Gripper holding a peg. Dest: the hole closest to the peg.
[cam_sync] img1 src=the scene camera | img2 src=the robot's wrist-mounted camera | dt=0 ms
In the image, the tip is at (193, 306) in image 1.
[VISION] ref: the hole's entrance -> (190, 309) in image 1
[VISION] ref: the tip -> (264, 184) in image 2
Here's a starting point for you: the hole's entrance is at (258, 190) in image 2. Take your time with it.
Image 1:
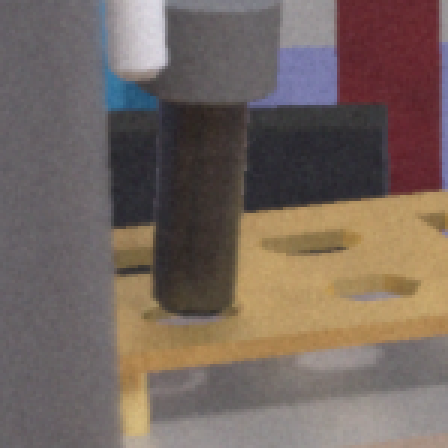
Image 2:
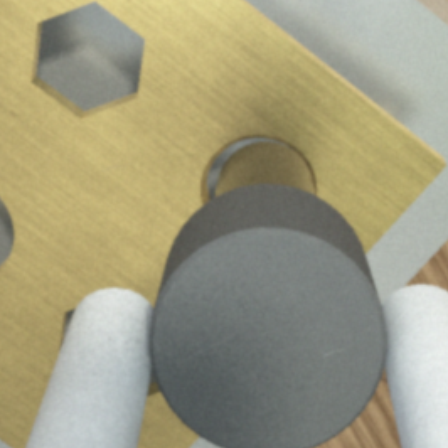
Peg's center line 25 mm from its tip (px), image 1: (200, 167)
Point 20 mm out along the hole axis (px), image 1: (185, 196)
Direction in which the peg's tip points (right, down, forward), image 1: [-0.04, 0.90, 0.42]
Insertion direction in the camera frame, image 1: [0.06, 0.93, 0.35]
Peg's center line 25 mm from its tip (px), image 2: (265, 240)
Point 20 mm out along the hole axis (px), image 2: (258, 250)
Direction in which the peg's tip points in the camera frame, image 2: [-0.01, -0.10, 1.00]
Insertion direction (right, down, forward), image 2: [0.00, -0.22, 0.98]
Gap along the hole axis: 0.8 mm
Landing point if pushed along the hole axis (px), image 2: (264, 182)
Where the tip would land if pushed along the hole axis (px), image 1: (193, 311)
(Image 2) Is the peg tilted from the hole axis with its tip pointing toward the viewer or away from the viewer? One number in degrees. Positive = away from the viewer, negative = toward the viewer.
7
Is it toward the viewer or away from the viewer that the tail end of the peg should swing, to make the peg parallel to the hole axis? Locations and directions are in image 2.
Away
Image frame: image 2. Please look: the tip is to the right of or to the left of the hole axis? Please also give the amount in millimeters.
1.0 mm right
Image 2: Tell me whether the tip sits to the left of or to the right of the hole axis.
Right
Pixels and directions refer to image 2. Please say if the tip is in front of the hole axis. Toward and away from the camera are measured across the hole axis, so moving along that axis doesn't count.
Yes
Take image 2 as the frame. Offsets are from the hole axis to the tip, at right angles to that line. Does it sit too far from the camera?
No.
